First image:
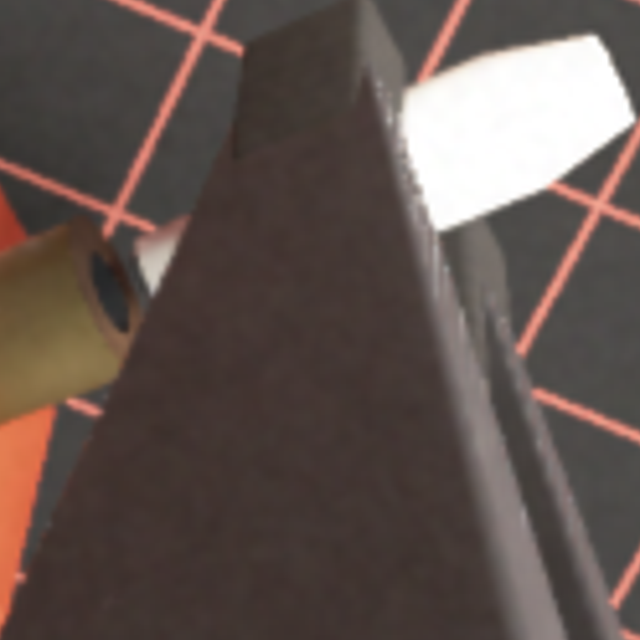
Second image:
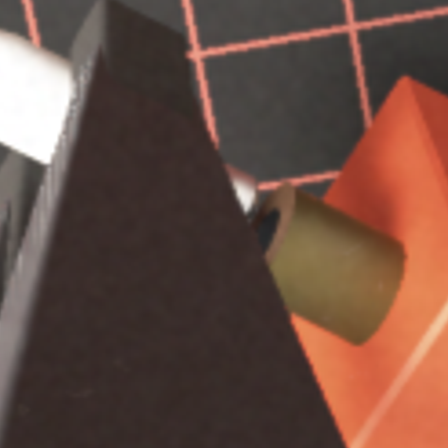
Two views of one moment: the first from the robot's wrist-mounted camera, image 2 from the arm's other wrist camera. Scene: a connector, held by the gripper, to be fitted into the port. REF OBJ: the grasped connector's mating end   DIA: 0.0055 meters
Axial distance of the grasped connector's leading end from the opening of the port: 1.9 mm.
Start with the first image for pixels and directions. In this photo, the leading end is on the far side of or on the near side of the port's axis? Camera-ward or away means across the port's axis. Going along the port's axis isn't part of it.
Far side
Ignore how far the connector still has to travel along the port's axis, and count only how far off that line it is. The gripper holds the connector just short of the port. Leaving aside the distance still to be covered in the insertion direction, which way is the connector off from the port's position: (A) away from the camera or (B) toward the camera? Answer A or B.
A
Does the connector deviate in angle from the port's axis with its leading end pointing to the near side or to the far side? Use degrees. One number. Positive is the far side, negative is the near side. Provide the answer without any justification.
0
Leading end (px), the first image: [144, 278]
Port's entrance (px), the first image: [109, 293]
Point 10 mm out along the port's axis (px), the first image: [243, 235]
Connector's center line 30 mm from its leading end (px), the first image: [551, 104]
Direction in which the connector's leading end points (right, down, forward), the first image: [-0.89, 0.41, 0.17]
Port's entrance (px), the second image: [264, 236]
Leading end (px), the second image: [249, 208]
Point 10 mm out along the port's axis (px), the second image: [170, 189]
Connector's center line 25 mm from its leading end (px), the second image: [15, 91]
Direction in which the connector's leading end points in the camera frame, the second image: [0.89, 0.45, 0.08]
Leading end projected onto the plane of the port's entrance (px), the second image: [267, 217]
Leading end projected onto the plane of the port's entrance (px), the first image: [119, 289]
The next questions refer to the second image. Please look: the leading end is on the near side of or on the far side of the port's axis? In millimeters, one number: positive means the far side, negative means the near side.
+2
